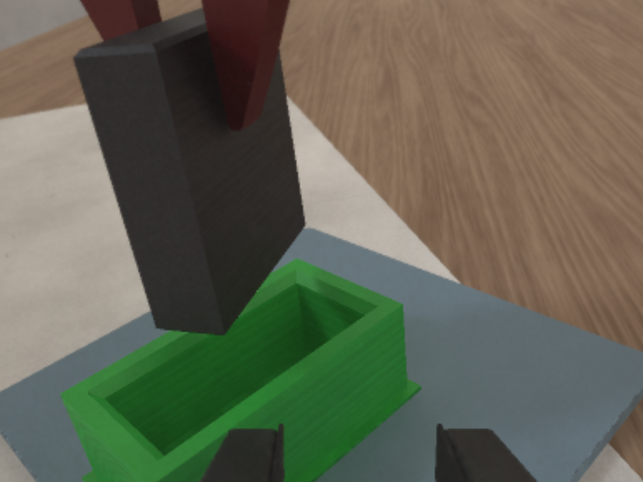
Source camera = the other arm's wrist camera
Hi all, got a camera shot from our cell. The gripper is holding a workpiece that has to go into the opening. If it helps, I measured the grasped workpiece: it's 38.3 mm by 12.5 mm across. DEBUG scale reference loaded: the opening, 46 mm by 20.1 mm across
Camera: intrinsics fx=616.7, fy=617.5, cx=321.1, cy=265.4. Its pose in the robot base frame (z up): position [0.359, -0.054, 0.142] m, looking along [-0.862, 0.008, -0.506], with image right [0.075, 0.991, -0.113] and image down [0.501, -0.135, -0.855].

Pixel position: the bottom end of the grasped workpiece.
[240, 274]

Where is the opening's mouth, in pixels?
[240, 346]

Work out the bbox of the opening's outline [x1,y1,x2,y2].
[100, 275, 364, 447]

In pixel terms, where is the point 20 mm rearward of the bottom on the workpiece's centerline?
[218, 172]

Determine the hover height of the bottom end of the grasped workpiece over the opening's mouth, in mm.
11 mm

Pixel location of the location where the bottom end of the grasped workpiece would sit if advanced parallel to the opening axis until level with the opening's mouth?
[250, 322]

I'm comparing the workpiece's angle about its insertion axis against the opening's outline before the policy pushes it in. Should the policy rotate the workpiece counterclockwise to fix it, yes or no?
No.

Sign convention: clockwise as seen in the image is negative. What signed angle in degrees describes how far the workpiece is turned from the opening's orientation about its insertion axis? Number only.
28

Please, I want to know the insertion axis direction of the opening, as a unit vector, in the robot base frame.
[0.00, 0.00, -1.00]

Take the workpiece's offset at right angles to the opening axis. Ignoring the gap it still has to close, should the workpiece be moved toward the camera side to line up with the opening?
Yes

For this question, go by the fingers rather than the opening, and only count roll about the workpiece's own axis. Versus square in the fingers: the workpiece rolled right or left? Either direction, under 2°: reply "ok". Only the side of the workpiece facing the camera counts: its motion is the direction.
Right

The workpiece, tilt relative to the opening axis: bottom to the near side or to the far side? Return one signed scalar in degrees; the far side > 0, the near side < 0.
-1

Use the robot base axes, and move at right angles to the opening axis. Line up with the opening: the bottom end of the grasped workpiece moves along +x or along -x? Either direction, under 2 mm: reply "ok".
+x

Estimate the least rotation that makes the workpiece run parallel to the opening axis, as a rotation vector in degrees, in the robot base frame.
[0, 1, 0]

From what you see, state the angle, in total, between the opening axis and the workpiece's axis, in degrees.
1°
